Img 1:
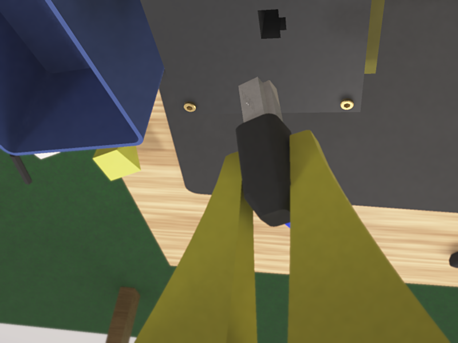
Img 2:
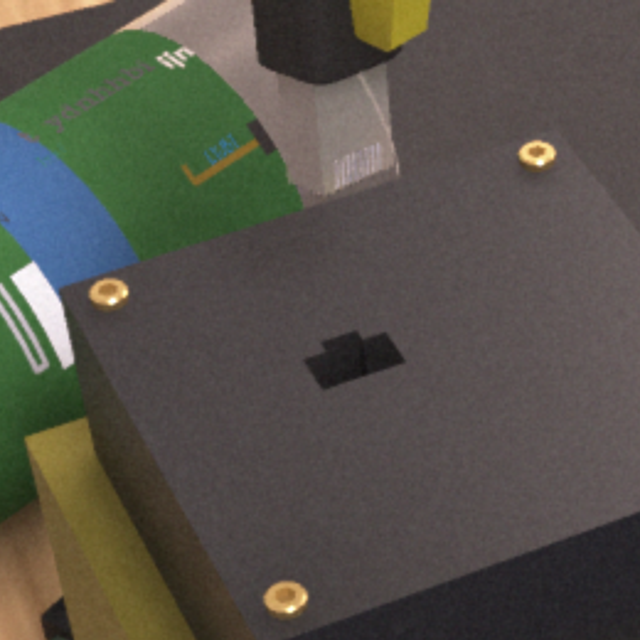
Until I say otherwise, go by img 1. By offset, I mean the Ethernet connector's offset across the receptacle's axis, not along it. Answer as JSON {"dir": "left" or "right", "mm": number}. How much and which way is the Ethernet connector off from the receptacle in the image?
{"dir": "left", "mm": 1.3}

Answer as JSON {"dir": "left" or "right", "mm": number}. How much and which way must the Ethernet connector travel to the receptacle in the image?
{"dir": "right", "mm": 1.3}

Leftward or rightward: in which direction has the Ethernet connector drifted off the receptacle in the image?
Leftward

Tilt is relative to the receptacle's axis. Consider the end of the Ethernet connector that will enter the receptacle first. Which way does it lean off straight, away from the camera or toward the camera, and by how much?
Toward the camera, 3°

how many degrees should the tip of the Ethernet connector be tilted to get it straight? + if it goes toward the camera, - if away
-3°

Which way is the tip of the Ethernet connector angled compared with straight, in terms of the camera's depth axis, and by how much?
Toward the camera, 3°

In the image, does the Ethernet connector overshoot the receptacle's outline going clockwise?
No.

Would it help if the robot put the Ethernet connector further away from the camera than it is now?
No

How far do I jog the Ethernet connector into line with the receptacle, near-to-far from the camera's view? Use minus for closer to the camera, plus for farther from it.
-1.0 mm

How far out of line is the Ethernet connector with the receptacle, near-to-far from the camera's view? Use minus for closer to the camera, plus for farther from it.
+1.0 mm

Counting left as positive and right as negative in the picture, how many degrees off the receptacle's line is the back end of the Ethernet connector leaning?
-13°

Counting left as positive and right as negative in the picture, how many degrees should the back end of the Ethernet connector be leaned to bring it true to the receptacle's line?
13°
